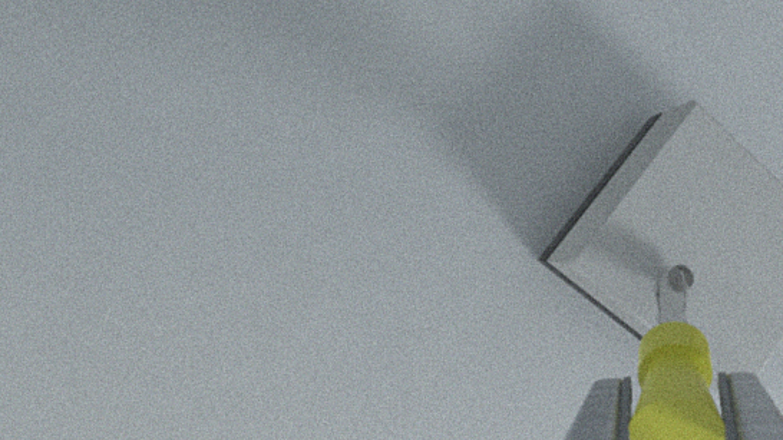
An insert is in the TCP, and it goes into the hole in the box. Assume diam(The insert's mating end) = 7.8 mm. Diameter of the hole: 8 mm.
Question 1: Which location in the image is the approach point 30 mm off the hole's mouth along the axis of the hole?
(726, 284)
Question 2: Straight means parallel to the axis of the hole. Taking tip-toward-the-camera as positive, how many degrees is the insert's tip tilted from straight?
-16.6 degrees
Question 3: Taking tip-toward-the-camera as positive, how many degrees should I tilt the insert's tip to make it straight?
16.6 degrees
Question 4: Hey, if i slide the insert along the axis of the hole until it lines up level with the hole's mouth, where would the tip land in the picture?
(665, 276)
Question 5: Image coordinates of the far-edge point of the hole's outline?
(693, 279)
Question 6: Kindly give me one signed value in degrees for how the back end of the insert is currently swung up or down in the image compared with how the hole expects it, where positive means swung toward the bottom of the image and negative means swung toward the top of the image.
+26.5°
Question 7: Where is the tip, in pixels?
(670, 277)
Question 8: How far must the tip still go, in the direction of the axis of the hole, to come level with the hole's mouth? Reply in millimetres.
3.7 mm
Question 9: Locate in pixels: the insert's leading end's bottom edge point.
(668, 289)
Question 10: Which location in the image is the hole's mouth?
(680, 278)
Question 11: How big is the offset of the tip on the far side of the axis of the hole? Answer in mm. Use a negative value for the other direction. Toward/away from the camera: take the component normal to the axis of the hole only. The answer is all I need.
-4.5
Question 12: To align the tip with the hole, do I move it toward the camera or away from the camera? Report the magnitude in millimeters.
Away, 4.5 mm
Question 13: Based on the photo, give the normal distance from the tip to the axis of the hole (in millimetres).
4.5 mm
